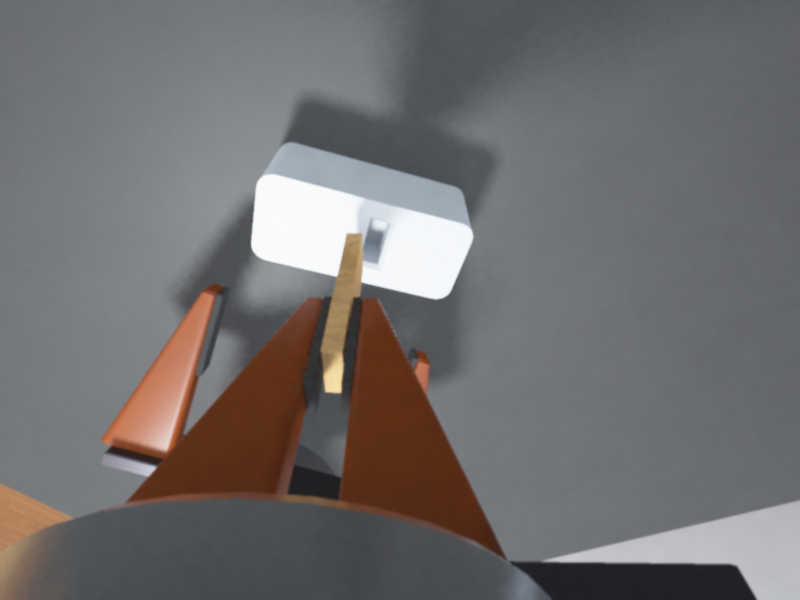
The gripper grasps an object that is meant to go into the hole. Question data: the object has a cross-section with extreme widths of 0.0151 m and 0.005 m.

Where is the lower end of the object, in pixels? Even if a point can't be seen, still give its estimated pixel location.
(355, 252)
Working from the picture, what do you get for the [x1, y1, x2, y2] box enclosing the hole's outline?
[359, 220, 390, 267]
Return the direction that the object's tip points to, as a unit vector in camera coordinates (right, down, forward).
[0.03, -0.65, 0.76]
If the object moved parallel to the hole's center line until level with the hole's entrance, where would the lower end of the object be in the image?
(357, 241)
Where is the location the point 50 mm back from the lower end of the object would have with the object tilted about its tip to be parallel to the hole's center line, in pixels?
(335, 362)
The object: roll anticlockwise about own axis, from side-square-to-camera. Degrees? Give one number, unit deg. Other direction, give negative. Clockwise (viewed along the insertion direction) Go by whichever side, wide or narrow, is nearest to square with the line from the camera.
10
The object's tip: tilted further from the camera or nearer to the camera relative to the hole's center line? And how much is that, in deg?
nearer, 3°
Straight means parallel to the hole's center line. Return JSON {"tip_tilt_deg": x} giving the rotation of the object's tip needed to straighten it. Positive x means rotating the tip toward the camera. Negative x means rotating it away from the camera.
{"tip_tilt_deg": -3}
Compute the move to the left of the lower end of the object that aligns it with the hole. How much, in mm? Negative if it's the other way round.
-6
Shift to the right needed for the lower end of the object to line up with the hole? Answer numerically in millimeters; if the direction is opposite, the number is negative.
6
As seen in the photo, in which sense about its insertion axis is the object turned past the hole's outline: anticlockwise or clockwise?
anticlockwise
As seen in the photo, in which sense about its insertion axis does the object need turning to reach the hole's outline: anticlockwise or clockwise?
clockwise
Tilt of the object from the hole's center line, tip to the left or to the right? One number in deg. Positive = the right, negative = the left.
0
